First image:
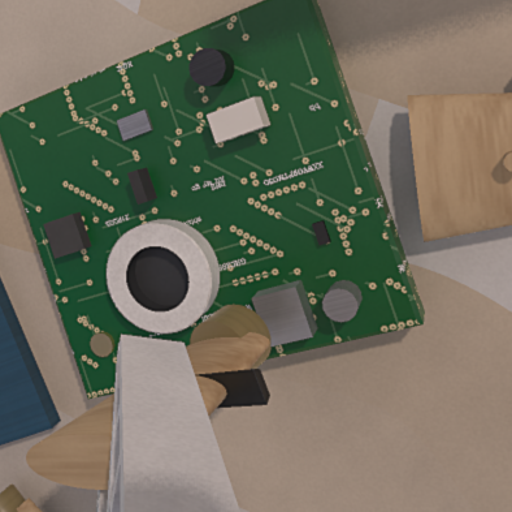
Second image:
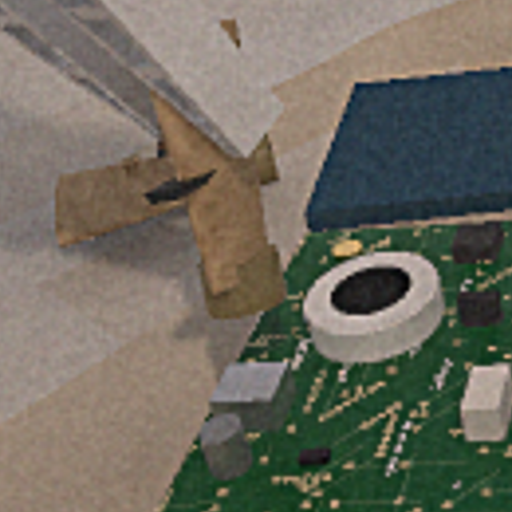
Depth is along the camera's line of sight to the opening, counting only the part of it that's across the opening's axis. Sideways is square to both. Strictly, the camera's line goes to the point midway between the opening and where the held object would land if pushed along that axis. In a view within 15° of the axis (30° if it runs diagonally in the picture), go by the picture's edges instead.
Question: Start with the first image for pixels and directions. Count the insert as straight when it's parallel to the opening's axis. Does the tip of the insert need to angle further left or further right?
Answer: Further left

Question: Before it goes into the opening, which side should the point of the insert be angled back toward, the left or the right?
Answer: It should be angled back toward the left.

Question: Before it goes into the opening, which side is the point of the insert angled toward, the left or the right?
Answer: It's angled toward the right.

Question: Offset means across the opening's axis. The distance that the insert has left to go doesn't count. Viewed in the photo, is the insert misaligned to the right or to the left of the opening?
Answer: Right

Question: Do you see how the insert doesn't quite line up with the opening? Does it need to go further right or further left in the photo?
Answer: It needs to go further left.

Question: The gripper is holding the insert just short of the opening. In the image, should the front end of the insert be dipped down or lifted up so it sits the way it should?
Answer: down

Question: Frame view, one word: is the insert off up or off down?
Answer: down
